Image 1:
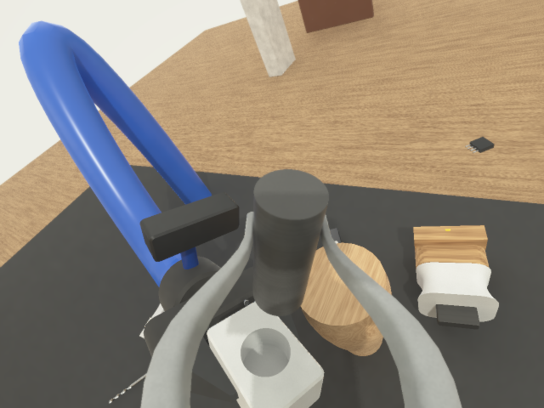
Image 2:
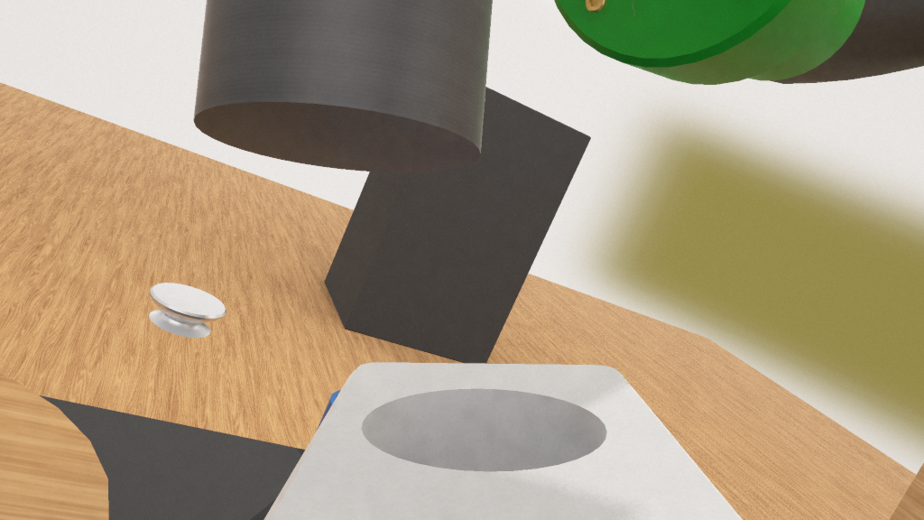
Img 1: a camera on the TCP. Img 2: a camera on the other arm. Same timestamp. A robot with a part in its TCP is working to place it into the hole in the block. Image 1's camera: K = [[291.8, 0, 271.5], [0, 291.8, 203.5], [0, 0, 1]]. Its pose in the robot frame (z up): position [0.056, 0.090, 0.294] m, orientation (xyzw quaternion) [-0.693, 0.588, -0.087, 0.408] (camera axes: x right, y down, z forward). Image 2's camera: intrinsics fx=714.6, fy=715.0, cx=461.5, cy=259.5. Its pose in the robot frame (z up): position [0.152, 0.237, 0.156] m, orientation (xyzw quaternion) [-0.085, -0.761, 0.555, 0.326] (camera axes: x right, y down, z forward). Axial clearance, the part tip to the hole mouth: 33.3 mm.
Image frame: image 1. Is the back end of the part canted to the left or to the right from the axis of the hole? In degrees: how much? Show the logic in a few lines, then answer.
Tip at (278,291)
50 mm back along its center line: (285,235)
If it were straight, that would be at (280,222)
The difference has a component of 5.3 px to the right
At about 2.13 px/mm, that's 5.3 / 2.13 = 2.5 mm
Its back end leans asin(2.5 / 50) = 3° that way, so its tip points to the left
So: 3° right
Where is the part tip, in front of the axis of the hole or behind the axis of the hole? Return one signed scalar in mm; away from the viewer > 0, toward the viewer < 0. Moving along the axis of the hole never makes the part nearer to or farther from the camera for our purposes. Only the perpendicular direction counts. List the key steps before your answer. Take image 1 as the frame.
Image 1: tip at (278,291), hole at (265,350)
Image 2: tip at (341,143), hole at (483,423)
Let g be the gap along the axis, d the offset away from image 1's camera, and s the offset to the right in image 1
s ≈ 7.6 mm
In image 1 it looks 30.4 mm out along the axis: 0.49 g + 0.87 d - 0.03 s = 30.4
In image 2 it looks 28.6 mm out along the axis: 0.95 g - 0.27 d + 0.18 s = 28.6
Solving: g = 33.3 mm, d = 16.4 mm
So: 16.4
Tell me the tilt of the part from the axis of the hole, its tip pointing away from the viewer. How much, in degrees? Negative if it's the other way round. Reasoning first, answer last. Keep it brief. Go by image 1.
If it were straight, the part would be seen about 40° from end-on
It's seen about 29° from end-on
Its back end leans 40 - 29 = 11° toward the viewer, so its tip points away from the viewer
So: 11
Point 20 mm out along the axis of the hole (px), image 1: (265,330)
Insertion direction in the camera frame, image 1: [0.00, 0.83, 0.56]
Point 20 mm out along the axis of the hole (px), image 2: (486,261)
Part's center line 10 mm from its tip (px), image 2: (350,52)
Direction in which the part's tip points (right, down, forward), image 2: [-0.08, 0.99, -0.07]
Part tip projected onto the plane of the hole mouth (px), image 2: (343,447)
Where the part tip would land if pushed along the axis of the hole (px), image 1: (278,325)
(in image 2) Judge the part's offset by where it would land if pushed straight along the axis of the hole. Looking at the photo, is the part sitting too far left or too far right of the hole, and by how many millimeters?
Too far left, 16.3 mm
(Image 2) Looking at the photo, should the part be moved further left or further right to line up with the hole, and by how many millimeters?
Further right, 16.3 mm
